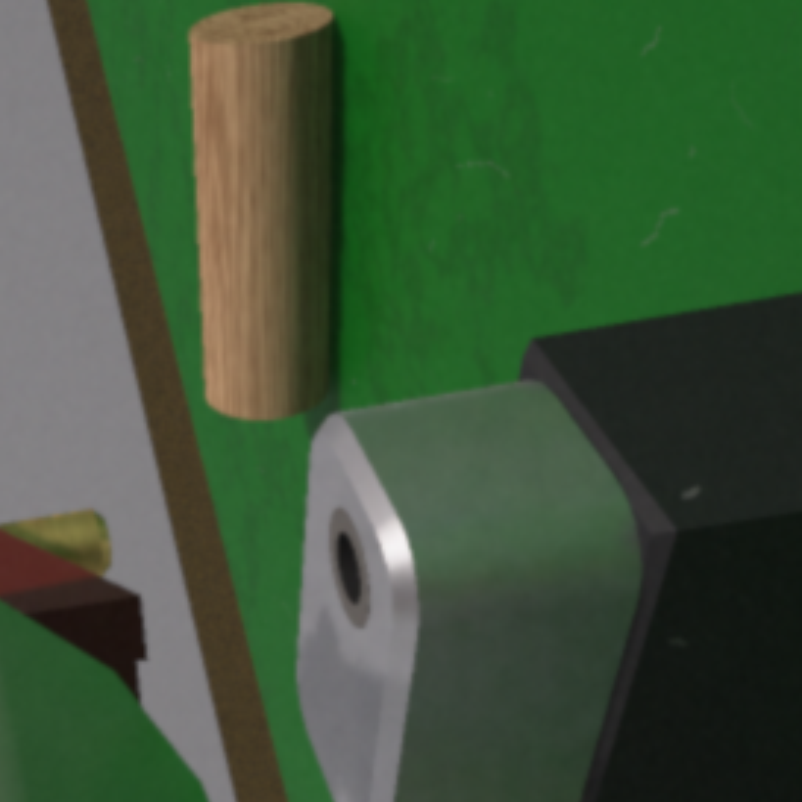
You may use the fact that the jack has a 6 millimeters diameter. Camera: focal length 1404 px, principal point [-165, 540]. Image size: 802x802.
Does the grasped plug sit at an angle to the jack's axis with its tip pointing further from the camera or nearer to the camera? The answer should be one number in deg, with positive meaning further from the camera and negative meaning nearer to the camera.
0
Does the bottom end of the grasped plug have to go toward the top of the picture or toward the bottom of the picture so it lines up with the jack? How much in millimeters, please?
Down, 5.2 mm
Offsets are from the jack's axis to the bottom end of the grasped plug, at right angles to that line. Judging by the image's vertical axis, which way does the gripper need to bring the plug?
Down
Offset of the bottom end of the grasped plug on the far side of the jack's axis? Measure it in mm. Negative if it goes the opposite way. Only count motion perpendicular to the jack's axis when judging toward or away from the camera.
-1.8
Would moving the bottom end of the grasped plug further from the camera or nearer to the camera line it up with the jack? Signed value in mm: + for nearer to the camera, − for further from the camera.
-1.8
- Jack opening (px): [349, 567]
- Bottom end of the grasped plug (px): [107, 540]
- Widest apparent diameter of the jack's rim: 75 px
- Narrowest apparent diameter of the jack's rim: 21 px
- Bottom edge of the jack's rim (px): [355, 605]
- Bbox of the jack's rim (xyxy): [336, 531, 361, 604]
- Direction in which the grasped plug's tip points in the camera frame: [0.98, -0.16, -0.08]
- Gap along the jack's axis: 18.6 mm
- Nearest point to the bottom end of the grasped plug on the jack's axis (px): [116, 605]
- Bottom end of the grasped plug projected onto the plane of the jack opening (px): [343, 502]
